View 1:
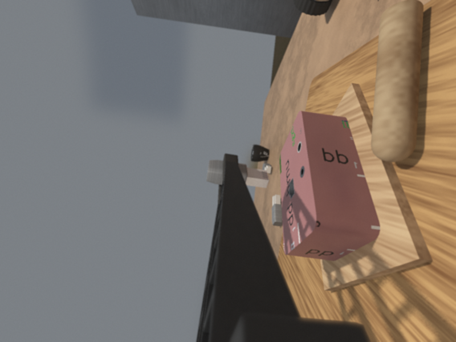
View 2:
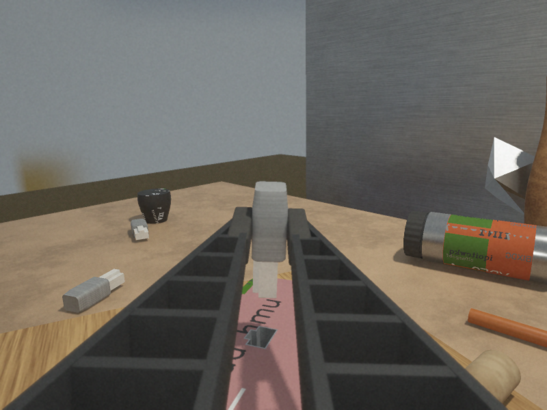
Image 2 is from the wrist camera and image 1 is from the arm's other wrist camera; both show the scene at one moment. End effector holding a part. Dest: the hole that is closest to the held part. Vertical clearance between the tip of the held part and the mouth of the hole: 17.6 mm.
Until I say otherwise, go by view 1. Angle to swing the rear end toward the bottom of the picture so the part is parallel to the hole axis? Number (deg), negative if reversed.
+1
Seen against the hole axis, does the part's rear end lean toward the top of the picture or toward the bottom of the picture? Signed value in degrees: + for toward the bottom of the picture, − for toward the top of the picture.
-1
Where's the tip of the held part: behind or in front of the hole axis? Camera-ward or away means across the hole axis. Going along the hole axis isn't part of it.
Behind
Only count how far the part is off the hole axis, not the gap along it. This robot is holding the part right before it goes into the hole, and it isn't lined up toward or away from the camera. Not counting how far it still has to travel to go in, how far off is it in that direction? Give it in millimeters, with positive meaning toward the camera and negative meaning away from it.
-1.3 mm
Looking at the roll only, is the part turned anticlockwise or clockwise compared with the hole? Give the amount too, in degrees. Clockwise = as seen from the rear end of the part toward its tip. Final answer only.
Anticlockwise, 21 degrees
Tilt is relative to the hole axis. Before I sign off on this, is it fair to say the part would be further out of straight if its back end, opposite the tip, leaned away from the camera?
No
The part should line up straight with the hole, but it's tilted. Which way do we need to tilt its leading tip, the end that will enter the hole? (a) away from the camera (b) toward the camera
b
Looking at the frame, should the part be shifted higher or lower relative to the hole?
Lower
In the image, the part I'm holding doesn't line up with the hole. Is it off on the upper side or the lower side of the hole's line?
upper
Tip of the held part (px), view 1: (266, 179)
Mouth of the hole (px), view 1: (291, 188)
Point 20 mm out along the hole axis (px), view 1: (262, 184)
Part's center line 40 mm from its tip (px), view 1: (208, 170)
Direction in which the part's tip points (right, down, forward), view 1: [0.98, 0.15, 0.10]
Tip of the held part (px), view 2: (267, 290)
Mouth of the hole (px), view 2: (262, 336)
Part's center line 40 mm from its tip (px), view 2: (270, 187)
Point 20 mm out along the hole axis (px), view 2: (260, 288)
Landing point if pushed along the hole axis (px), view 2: (268, 331)
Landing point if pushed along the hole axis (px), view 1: (292, 182)
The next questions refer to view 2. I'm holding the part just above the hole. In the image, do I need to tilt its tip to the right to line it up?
Yes
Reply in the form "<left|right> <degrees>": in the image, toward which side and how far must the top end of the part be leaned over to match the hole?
left 3
